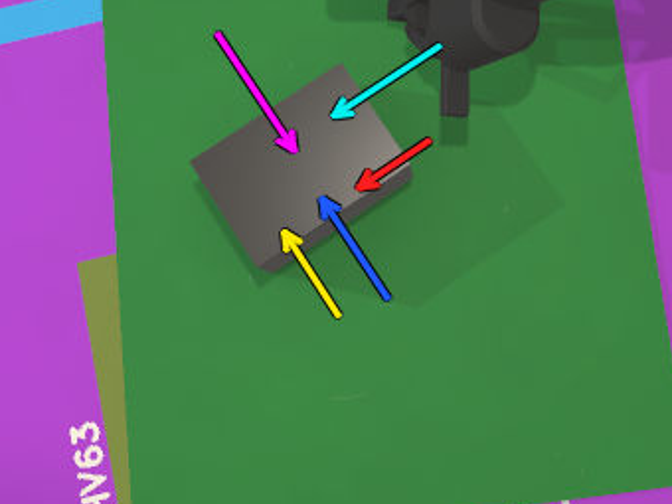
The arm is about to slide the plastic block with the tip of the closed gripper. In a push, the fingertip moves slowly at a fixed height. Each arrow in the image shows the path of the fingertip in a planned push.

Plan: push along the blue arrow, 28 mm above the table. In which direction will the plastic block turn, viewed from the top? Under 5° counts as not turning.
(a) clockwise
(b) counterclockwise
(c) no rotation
c
